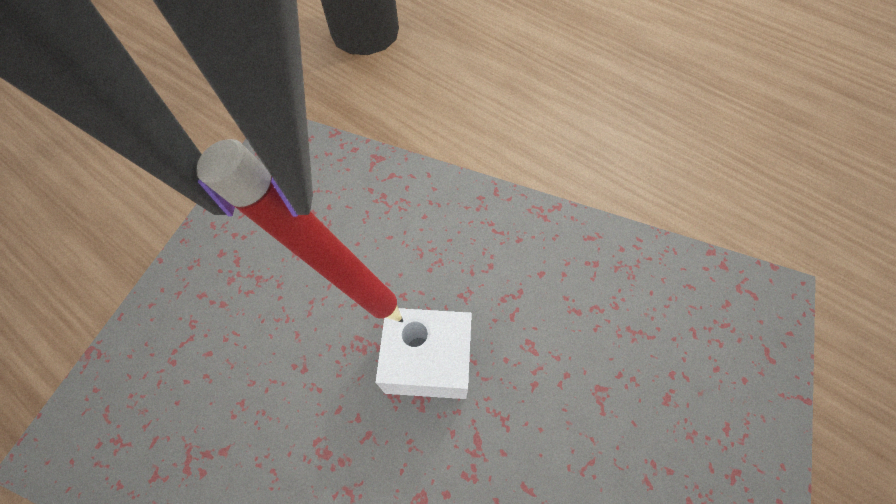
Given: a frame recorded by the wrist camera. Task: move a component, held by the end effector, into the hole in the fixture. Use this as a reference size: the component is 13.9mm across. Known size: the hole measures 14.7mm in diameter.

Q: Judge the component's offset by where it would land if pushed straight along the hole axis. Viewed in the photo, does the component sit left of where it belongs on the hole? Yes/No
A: Yes

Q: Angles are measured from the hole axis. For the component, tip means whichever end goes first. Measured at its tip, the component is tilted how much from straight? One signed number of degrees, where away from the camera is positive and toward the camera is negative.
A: -6°

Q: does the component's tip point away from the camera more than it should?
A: no

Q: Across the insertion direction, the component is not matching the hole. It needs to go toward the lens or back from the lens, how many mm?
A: Toward the lens, 1.8 mm.

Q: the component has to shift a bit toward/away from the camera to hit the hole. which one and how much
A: toward, 1.8 mm

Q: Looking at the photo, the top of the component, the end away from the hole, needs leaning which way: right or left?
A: right
